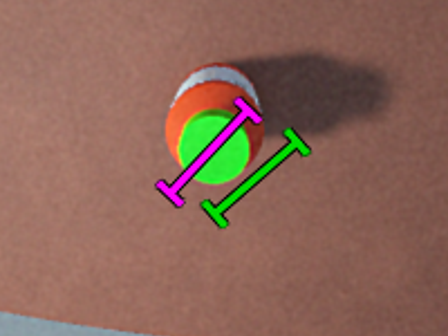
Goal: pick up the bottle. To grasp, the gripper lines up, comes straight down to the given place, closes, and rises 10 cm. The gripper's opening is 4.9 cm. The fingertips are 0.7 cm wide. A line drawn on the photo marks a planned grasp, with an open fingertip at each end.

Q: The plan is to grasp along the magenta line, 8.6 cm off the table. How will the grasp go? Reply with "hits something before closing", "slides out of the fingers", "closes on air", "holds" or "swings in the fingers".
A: holds
